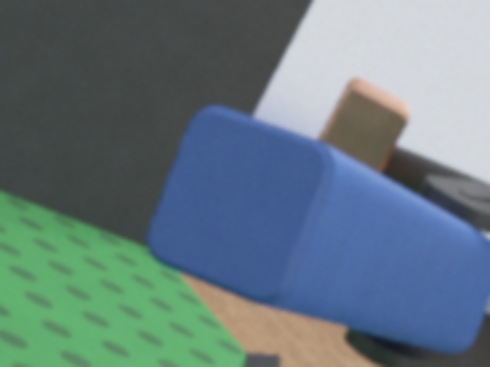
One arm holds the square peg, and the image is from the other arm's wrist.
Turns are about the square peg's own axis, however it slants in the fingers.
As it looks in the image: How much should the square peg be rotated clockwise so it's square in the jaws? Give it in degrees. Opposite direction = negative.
10
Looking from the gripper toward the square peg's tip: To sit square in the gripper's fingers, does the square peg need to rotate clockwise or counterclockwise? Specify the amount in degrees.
10° counterclockwise
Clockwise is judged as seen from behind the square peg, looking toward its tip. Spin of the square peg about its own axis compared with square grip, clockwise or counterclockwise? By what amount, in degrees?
10° clockwise
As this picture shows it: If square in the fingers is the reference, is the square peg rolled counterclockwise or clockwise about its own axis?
counterclockwise
